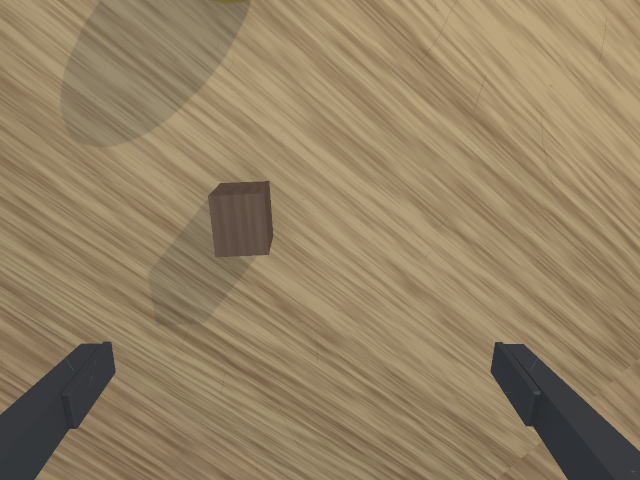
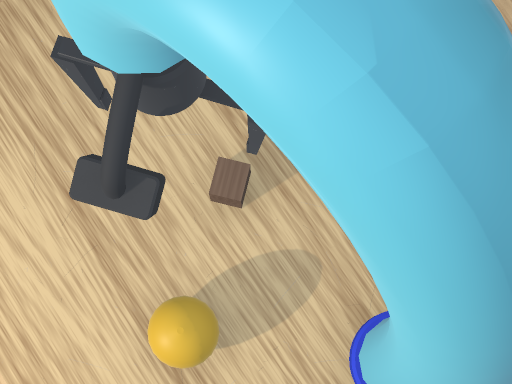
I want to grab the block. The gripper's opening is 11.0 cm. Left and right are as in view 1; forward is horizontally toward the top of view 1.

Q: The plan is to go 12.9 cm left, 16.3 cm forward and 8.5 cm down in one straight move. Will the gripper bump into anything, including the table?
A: No
